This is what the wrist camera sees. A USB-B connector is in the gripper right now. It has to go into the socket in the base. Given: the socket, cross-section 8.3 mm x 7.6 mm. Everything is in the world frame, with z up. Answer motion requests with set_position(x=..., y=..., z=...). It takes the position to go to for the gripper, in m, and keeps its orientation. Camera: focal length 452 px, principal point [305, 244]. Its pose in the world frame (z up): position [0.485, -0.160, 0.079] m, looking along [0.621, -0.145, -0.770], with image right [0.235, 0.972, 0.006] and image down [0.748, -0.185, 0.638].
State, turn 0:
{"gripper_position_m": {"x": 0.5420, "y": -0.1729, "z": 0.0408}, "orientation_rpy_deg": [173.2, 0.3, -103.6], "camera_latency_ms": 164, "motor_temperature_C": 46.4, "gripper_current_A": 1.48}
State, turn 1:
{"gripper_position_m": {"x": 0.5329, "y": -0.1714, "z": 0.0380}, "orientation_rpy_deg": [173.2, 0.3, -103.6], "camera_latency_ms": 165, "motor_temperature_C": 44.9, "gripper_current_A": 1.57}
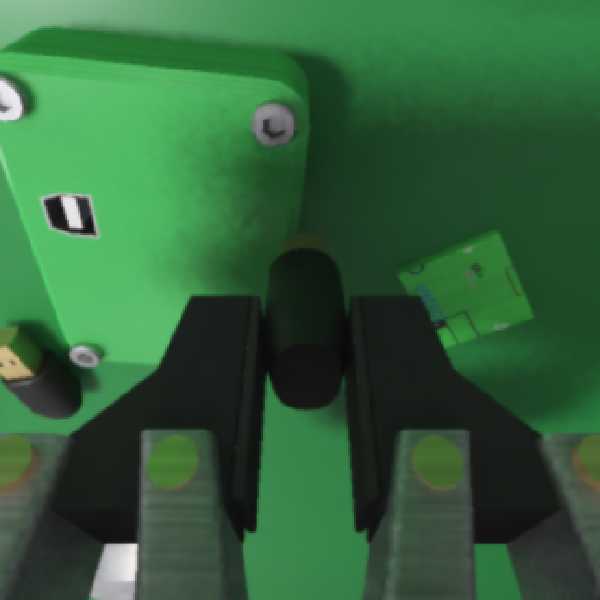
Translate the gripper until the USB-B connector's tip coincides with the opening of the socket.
set_position(x=0.5158, y=-0.2086, z=0.0369)
